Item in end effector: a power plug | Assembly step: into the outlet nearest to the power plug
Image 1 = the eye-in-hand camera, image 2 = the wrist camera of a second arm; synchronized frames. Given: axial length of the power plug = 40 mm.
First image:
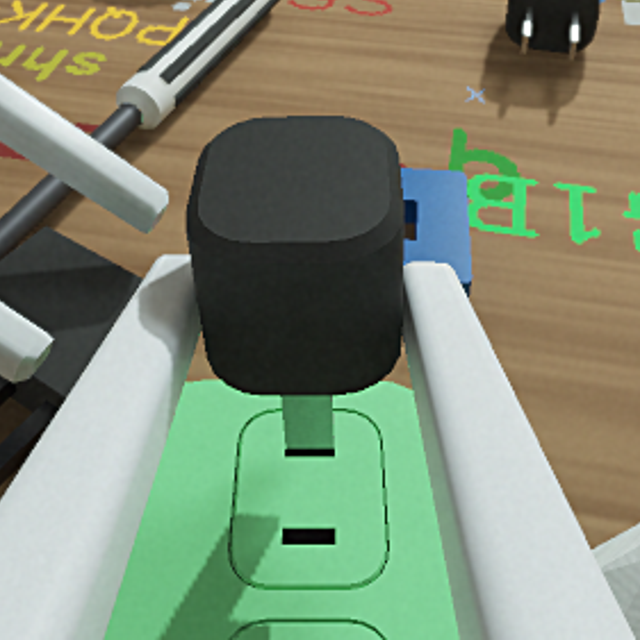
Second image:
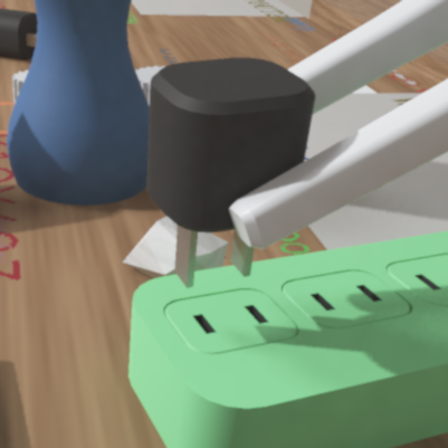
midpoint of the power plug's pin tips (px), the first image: (311, 404)
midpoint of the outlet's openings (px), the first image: (309, 491)
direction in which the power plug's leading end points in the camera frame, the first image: [0.04, 0.84, 0.54]
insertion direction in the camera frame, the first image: [0.01, 0.82, 0.57]
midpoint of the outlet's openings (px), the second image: (230, 318)
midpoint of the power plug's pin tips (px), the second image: (212, 275)
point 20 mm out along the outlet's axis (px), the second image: (242, 236)
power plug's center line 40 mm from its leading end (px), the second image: (232, 78)
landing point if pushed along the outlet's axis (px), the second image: (206, 322)
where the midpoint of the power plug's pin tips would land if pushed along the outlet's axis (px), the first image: (312, 454)

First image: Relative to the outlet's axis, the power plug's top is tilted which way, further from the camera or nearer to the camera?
further

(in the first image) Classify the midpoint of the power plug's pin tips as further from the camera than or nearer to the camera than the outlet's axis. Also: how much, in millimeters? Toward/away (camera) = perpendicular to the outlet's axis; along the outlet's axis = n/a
further, 5.7 mm

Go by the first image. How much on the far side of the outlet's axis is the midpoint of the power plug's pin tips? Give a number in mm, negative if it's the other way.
5.7

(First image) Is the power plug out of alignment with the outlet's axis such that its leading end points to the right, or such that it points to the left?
right

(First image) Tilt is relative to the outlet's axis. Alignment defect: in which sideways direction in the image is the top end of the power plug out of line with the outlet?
Left

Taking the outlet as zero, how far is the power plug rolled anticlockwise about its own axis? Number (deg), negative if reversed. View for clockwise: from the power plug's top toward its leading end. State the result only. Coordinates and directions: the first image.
-1

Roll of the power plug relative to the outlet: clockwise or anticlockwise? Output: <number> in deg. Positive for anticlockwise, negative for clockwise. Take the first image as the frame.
-1

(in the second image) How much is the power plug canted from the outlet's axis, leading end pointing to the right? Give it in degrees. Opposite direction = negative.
1

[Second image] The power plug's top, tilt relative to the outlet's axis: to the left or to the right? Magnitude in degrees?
left, 1°
